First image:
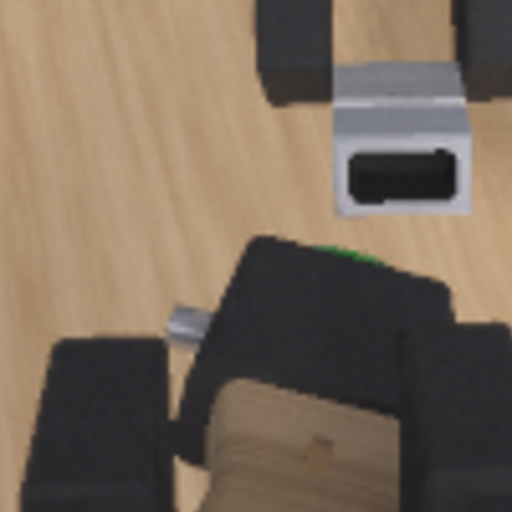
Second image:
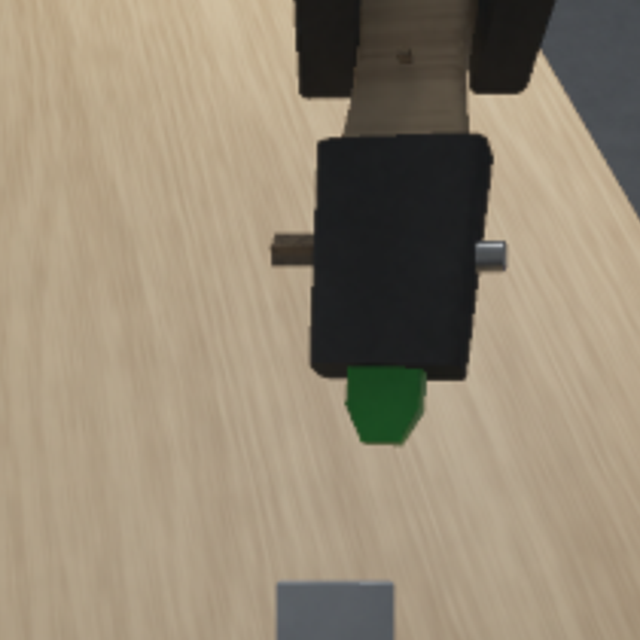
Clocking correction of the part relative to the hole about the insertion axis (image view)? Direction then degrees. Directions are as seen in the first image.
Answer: CCW 16 deg

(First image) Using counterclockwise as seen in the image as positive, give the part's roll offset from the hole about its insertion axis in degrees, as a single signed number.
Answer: -16

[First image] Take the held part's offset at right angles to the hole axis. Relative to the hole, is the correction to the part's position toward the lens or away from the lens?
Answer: Toward the lens

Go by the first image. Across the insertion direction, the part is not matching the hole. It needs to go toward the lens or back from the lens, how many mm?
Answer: Toward the lens, 1.5 mm.

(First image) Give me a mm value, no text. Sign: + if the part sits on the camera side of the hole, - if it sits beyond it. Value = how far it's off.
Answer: -1.5

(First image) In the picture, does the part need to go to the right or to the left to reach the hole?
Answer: It needs to go to the right.

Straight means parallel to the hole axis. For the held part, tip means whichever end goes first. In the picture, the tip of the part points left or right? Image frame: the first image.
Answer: right
